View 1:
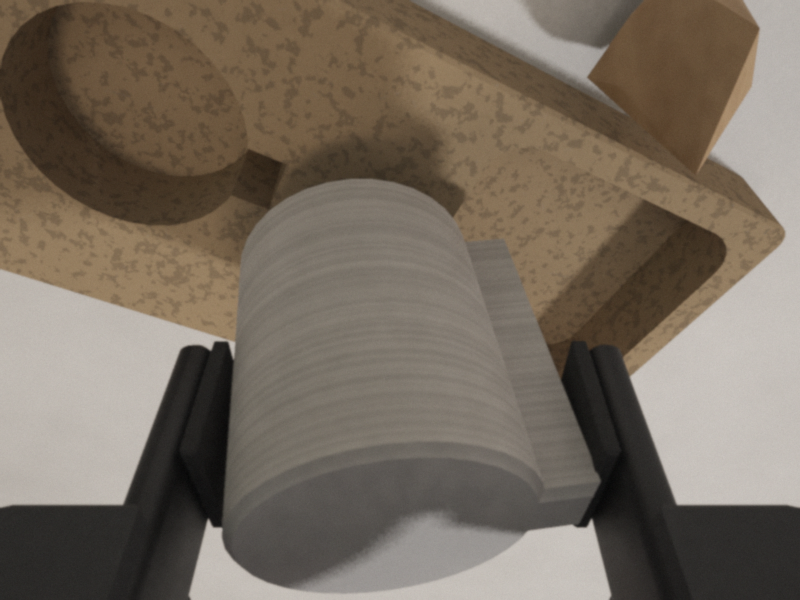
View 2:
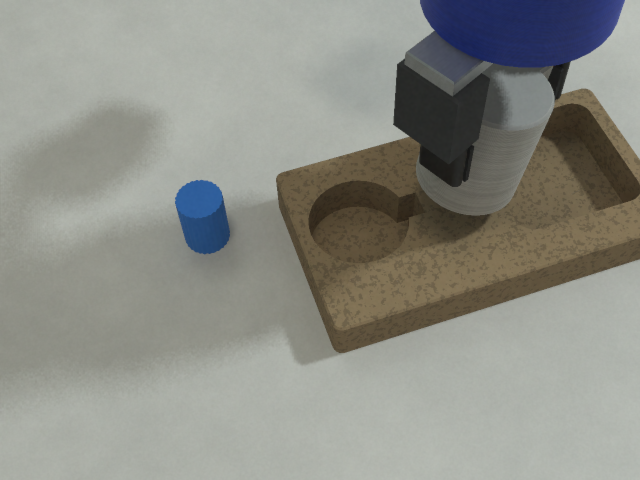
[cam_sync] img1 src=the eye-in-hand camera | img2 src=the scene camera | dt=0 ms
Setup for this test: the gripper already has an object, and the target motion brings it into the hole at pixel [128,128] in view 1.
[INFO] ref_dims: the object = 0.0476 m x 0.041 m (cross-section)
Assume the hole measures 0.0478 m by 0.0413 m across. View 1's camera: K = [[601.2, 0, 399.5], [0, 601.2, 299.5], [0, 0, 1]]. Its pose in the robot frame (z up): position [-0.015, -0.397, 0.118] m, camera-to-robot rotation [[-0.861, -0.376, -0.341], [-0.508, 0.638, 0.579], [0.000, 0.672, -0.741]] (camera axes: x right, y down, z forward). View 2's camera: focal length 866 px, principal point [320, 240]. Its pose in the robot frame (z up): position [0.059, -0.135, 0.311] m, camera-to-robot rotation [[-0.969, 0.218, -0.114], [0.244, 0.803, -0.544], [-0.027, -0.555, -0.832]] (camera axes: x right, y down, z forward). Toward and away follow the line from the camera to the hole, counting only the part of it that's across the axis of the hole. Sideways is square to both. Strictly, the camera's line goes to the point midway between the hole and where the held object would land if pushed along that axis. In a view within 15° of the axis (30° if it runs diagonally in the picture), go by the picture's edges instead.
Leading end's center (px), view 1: [355, 269]
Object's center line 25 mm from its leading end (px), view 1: [369, 377]
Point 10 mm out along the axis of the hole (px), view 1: [107, 156]
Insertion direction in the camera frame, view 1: [0.00, -0.67, 0.74]
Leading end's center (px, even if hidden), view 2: [465, 177]
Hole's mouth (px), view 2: [358, 220]
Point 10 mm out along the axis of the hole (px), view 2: [358, 206]
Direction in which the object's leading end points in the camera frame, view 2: [-0.12, 0.59, 0.80]
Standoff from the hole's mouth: 1.2 cm
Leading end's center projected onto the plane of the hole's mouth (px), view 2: [461, 195]
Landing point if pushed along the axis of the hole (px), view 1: [358, 230]
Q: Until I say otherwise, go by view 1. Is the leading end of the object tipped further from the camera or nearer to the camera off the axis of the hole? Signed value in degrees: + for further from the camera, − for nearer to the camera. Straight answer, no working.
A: 0
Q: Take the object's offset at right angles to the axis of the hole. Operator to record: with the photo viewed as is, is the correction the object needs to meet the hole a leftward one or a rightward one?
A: Leftward
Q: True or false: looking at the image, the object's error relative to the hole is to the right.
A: True
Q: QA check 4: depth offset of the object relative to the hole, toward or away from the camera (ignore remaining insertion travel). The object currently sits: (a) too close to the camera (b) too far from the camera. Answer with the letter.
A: b
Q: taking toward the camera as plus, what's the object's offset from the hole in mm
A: -3 mm
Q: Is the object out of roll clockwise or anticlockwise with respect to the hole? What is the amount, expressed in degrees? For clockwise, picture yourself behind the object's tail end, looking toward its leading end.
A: 26° anticlockwise
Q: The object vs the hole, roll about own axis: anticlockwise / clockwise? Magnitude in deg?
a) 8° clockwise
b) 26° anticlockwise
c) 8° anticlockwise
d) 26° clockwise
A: b
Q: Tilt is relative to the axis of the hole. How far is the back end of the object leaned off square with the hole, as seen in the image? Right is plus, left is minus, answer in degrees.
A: 9°
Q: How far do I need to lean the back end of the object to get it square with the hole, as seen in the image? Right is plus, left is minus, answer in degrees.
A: -9°
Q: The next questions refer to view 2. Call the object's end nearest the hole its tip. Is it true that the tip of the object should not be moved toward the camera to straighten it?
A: Yes
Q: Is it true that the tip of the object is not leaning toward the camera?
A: No
